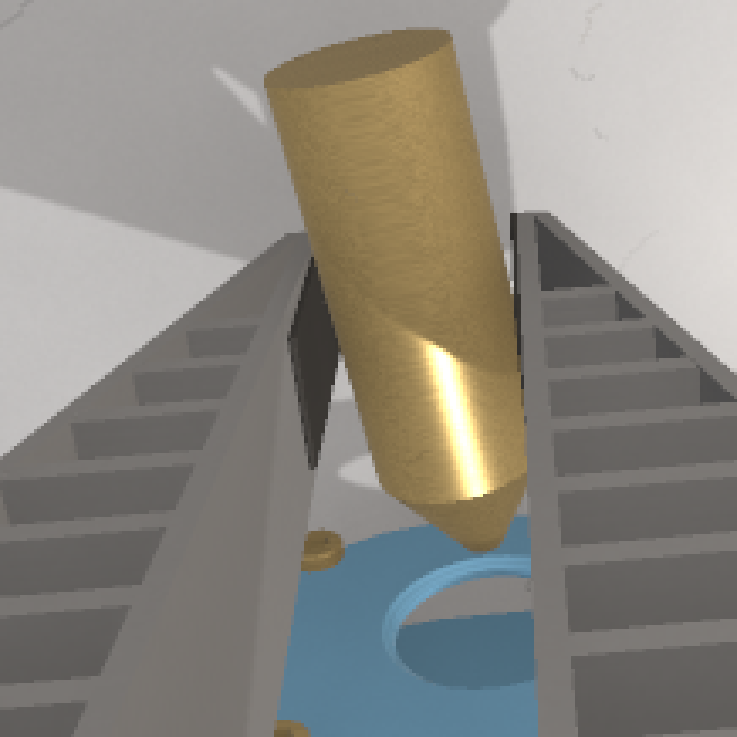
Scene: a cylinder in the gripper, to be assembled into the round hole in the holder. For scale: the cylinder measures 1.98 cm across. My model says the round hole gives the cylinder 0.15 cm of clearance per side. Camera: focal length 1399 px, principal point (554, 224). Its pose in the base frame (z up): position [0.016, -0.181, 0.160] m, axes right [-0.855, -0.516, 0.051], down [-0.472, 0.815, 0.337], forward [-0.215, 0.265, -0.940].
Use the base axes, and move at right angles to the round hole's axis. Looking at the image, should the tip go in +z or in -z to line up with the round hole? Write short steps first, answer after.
Move right ≈ -0.3 mm, along [-0.81, -0.58, -0.06]
Move away from the camera ≈ -3.9 mm, along [0.05, 0.03, -1.00]
z: -0.3 × -0.06 + -3.9 × -1.0 = 3.9 mm
Final answer: +z
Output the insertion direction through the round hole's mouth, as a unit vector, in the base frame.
[-0.58, 0.81, 0.00]
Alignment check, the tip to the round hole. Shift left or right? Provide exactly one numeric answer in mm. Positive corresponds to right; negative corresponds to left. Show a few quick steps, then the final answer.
Tip at (485, 541), round hole at (490, 617)
Gap along the axis ≈ 7.7 mm
Pushed straight in, it lands at (491, 597)
Its miss has a component of 2.6 px right
Scale that way ≈ 8.53 px/mm
Offset = 2.6 / 8.53 = 0.3 mm
Final answer: -0.3
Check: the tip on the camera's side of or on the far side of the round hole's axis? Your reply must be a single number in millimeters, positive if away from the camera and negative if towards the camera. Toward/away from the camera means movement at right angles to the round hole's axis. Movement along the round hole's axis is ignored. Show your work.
Tip at (485, 541), round hole at (490, 617)
Gap along the axis ≈ 7.7 mm
Pushed straight in, it lands at (491, 597)
Its miss has a component of 19.5 px away from the camera
Scale that way ≈ 5.04 px/mm
Offset = 19.5 / 5.04 = 3.9 mm
Final answer: 3.9
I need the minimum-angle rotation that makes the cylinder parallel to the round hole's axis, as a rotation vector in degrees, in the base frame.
[0, 0, -7]
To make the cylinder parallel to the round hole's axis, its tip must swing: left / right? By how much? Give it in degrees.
Left, 7°
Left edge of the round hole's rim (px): (392, 630)
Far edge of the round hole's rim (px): (484, 562)
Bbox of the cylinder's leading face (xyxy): [466, 530, 503, 553]
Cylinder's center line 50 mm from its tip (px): (380, 141)
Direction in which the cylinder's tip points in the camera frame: [0.20, 0.92, 0.35]
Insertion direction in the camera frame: [0.08, 0.94, 0.34]
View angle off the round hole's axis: 55°
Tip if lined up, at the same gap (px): (484, 560)
